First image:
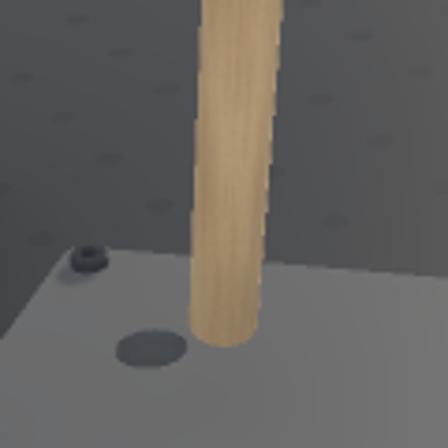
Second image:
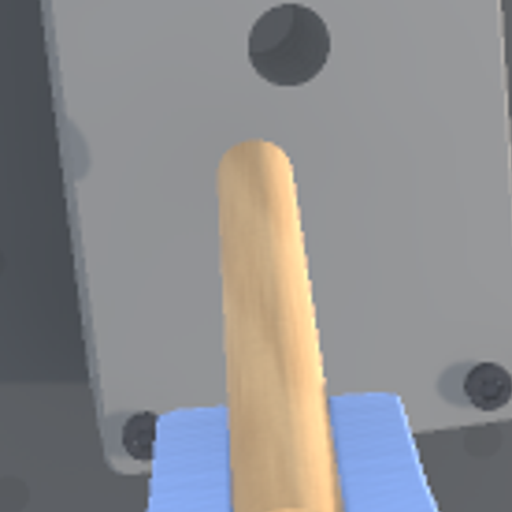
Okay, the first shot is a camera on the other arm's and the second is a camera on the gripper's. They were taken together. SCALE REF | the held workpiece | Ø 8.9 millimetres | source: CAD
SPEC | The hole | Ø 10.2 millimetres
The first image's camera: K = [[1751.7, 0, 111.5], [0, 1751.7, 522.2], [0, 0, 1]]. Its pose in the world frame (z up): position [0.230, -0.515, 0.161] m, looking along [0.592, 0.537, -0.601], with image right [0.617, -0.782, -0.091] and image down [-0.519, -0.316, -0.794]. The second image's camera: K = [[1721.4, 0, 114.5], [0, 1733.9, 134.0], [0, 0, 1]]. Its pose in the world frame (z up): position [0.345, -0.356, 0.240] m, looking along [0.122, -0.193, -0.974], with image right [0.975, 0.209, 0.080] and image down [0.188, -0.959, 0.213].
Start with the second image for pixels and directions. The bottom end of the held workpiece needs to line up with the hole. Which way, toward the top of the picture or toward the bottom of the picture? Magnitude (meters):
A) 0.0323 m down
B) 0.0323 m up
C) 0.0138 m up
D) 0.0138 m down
C
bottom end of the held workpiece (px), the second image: (254, 175)
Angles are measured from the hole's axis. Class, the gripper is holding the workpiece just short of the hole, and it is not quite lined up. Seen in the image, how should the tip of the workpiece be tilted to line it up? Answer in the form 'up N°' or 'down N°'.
down 9°
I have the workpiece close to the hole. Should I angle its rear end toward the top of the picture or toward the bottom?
Top
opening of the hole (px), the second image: (289, 45)
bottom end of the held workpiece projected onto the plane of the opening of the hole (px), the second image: (242, 156)
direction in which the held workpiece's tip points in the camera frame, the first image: [0.00, 0.68, 0.73]
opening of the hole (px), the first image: (151, 348)
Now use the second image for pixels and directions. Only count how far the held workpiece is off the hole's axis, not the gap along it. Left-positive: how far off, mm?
5.6 mm
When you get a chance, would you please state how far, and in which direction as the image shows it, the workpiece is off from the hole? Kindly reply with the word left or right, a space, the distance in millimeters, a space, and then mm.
left 5.6 mm
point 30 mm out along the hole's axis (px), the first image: (132, 148)
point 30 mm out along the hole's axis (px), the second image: (340, 92)
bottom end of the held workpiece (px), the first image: (222, 323)
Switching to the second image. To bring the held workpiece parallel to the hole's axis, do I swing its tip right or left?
left
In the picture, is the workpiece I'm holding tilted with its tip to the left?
No
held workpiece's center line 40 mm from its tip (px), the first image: (238, 53)
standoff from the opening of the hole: 0.0096 m
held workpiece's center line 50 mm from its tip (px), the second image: (275, 388)
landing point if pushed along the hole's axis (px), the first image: (226, 386)
